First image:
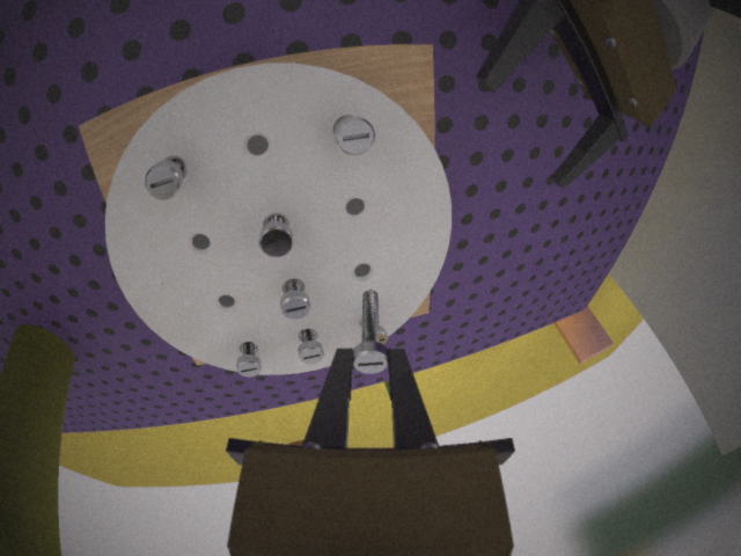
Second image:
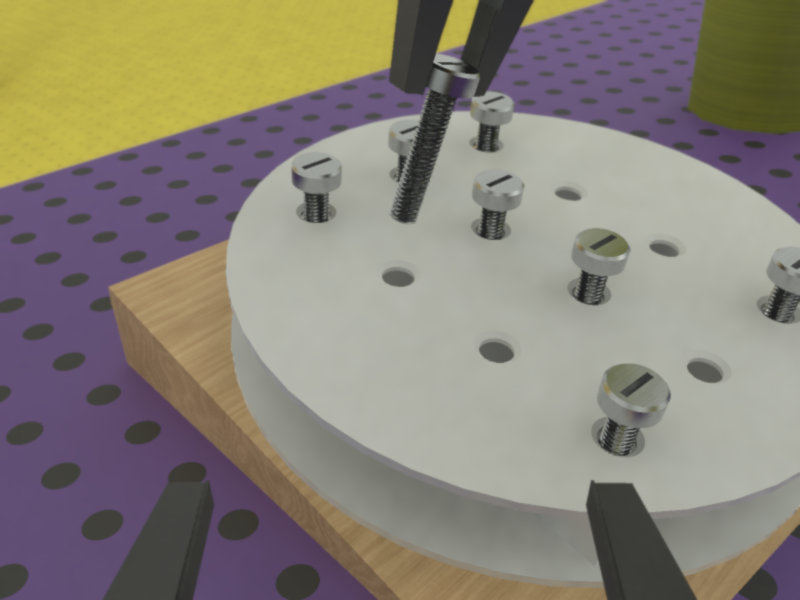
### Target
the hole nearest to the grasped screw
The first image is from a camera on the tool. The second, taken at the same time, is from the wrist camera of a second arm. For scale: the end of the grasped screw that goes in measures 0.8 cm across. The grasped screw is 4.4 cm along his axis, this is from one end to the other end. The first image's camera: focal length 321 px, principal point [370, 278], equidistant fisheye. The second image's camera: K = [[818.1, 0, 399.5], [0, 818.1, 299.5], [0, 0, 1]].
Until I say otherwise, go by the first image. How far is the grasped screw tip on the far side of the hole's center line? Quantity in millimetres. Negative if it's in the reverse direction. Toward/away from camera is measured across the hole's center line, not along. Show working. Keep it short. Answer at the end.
The first image: tip at [370, 295], hole at [363, 272]
The second image: tip at [402, 217], hole at [398, 273]
Let g be the gap along the axis, d the offset away from the first image's camera, and s the offset to the right in the first image
s ≈ -1.0 mm
In the first image it looks 12.0 mm out along the axis: 0.62 g + 0.78 d = 12.0
In the second image it looks -0.4 mm across the axis (right is positive): -0.84 d - 0.54 s = -0.4
Solving: g = 17.9 mm, d = 1.1 mm
Answer: 1.1

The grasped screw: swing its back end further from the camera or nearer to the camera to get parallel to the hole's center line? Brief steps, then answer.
Tip at [370, 295]
30 mm back along its center line: [370, 339]
If it were straight, that would be at [388, 338]
The difference has a component of 3.6 px nearer to the camera
At about 1.45 px/mm, that's 3.6 / 1.45 = 2.5 mm
Its back end leans asin(2.5 / 30) = 5° that way, so its tip points further from the camera
Answer: Further

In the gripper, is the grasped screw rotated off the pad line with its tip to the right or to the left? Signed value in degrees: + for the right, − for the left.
0

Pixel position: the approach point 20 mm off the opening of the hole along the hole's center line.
[372, 295]

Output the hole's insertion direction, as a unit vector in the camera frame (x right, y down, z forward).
[-0.26, -0.59, 0.77]

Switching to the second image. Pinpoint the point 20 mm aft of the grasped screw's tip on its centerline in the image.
[424, 151]

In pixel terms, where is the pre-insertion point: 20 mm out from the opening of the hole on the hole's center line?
[404, 214]

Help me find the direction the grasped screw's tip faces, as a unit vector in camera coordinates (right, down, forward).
[-0.28, 0.83, 0.49]

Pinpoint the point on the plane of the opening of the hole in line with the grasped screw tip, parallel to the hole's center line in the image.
[397, 270]

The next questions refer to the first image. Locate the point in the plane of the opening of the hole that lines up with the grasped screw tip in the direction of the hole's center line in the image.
[362, 274]
